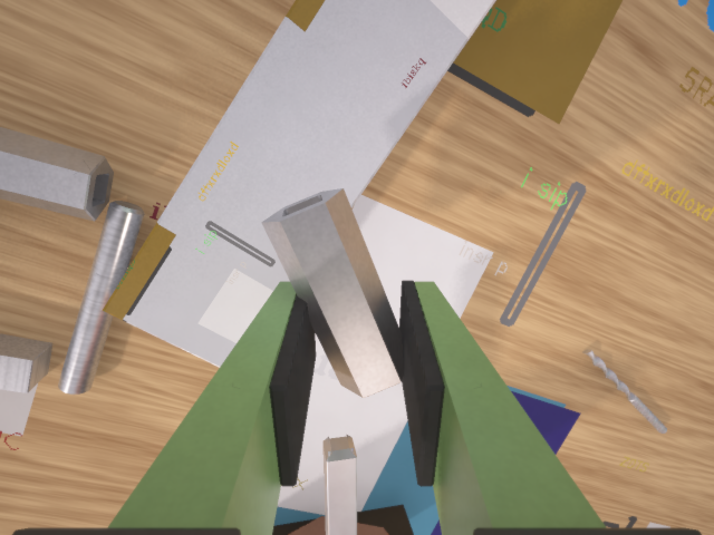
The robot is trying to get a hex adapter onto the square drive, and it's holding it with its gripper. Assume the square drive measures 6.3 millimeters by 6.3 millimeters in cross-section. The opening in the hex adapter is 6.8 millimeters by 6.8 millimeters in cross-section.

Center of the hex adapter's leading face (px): (376, 371)
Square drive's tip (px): (339, 443)
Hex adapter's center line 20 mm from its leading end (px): (336, 281)
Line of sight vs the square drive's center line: 50 deg
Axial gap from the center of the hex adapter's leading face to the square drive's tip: 17.9 mm
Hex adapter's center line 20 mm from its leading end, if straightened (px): (377, 270)
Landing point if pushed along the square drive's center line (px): (375, 450)
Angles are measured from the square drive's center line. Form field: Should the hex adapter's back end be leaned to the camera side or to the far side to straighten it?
The back end should be leaned 5° to the far side.
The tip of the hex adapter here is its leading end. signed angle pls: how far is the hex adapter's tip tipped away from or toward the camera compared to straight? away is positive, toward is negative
+5°
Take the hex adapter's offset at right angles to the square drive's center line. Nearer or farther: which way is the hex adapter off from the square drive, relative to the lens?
Nearer
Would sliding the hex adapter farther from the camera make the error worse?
No
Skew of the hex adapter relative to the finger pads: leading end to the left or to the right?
Right
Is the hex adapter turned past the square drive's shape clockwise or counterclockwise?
clockwise
